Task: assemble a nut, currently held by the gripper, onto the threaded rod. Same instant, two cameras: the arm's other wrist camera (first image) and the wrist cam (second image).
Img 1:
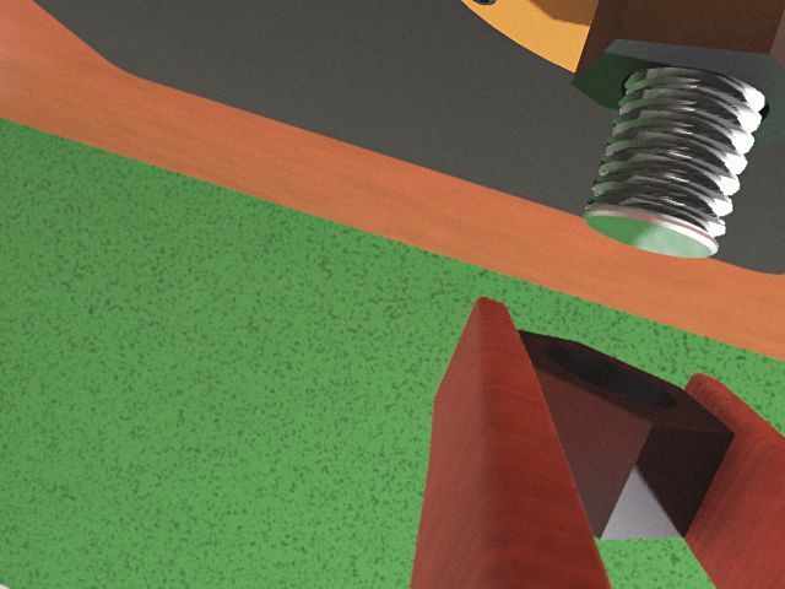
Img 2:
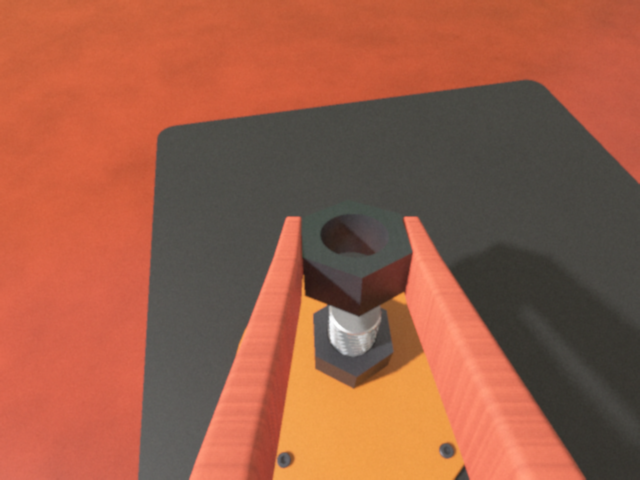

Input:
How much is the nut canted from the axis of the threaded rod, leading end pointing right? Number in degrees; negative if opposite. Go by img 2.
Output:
+3

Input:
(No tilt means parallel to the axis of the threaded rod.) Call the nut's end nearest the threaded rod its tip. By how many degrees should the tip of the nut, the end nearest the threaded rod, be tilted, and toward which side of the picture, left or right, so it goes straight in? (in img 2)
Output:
3° to the left

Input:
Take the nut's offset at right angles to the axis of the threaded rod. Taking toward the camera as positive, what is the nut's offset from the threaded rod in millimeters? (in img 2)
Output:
-2.6 mm

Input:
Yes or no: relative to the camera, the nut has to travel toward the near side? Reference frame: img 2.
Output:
Yes

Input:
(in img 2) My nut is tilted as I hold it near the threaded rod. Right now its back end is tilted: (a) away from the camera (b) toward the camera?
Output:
a
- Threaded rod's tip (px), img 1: (646, 237)
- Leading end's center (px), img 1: (608, 374)
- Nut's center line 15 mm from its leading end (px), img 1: (571, 461)
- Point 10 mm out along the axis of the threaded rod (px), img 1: (625, 301)
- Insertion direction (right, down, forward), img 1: [0.32, -0.95, 0.03]
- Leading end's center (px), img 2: (352, 273)
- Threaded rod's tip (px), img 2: (355, 309)
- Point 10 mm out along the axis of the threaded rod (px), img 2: (357, 296)
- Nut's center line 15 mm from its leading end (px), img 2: (353, 239)
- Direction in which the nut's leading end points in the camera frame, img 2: [0.02, 0.76, 0.65]
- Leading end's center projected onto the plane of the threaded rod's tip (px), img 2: (348, 302)
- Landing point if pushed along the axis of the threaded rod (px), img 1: (651, 244)

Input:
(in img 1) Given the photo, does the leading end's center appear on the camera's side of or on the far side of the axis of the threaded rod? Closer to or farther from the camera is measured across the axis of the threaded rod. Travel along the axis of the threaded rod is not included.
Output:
Far side

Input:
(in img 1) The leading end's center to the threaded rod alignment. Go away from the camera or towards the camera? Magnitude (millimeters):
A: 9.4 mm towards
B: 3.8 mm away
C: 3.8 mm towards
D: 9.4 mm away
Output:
C

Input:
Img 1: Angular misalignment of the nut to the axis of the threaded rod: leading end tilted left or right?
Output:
Right

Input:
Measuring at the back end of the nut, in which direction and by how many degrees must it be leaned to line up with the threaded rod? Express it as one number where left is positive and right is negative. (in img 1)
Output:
-5°
